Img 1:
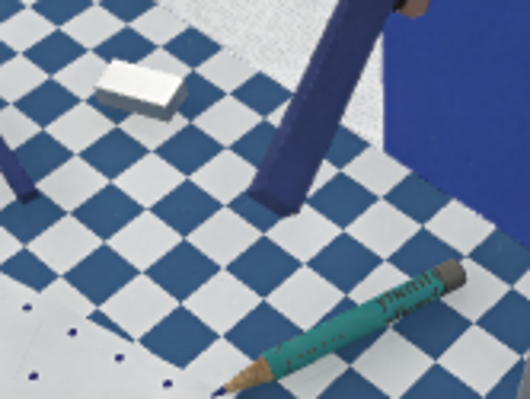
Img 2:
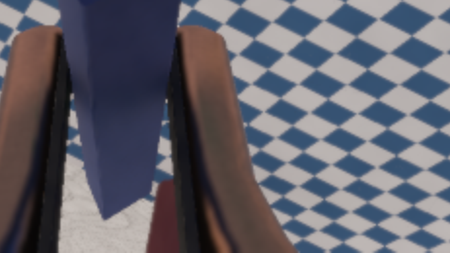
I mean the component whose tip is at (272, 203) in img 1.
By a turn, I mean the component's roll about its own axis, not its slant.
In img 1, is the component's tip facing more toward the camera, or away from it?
toward

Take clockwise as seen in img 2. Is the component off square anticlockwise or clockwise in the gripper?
anticlockwise
